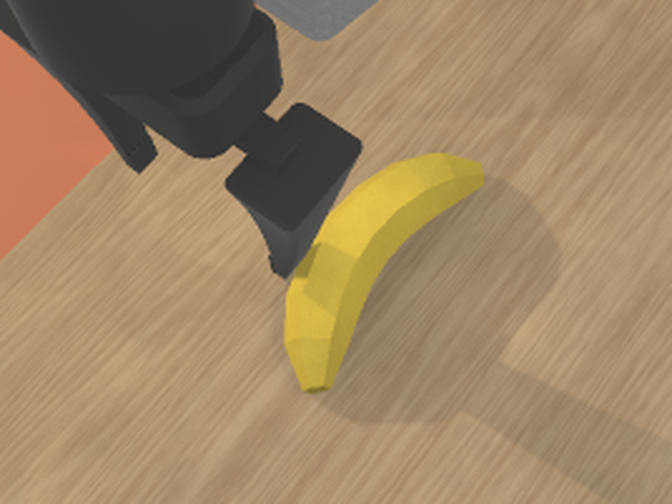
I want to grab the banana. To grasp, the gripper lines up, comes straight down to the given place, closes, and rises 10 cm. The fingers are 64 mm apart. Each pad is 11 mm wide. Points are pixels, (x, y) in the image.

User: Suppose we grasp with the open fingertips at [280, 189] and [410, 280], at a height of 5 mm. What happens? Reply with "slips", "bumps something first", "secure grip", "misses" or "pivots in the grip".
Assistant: secure grip
